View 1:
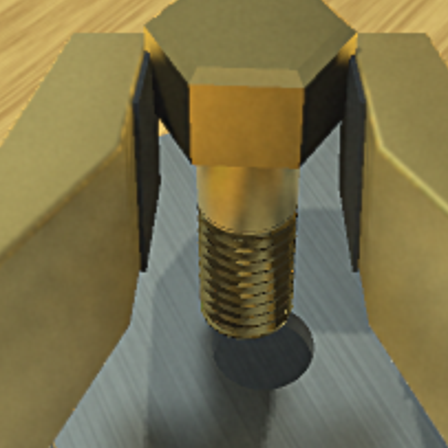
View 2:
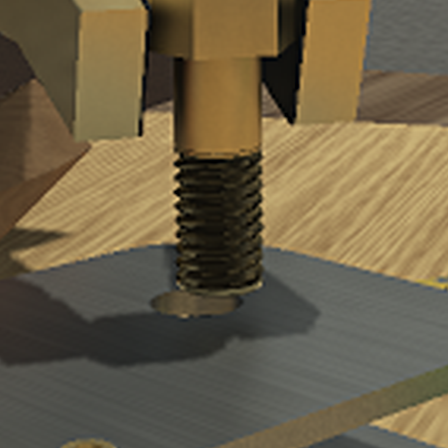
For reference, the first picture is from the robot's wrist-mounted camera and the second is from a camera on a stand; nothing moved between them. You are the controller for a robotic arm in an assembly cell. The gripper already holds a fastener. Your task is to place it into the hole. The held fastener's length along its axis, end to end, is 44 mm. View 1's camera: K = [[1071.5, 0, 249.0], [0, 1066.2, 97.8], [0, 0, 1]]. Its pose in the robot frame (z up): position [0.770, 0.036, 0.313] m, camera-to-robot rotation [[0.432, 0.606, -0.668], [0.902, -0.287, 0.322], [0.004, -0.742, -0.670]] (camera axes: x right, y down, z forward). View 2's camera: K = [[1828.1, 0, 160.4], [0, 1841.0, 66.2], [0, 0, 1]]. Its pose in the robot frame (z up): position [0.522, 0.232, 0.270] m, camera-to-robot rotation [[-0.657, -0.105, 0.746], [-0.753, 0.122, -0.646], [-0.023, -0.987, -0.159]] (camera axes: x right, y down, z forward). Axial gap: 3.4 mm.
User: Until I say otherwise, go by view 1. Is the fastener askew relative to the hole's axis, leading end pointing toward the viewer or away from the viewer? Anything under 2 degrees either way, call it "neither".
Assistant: toward
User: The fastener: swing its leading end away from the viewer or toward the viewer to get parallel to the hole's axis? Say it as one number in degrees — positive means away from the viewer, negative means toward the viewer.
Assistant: 2.9
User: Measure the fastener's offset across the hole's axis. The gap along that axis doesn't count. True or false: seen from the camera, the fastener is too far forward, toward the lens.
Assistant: False
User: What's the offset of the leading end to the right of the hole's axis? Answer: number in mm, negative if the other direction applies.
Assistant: -2.2
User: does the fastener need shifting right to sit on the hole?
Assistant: yes
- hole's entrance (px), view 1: x=263, y=345
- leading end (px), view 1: x=246, y=304
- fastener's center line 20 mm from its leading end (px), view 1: x=247, y=191
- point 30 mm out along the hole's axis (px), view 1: x=266, y=182
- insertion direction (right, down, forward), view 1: [0.00, 0.74, 0.67]
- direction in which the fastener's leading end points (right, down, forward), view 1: [-0.01, 0.78, 0.63]
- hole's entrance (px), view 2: x=196, y=302
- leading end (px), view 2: x=219, y=283
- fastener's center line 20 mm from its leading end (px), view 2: x=218, y=137
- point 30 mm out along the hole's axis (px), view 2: x=192, y=82
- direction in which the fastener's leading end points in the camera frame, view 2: [0.02, 0.98, 0.21]
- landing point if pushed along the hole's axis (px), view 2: x=220, y=308
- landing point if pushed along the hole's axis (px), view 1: x=246, y=320
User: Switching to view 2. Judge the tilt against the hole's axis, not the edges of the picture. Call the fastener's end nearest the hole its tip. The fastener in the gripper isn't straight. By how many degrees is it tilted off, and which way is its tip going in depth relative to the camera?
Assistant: 2.9°, tip away from the camera
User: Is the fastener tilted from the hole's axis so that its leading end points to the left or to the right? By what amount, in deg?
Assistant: left, 0.4 degrees
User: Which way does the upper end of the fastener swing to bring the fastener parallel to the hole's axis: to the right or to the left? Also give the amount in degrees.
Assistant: left, 0.4 degrees
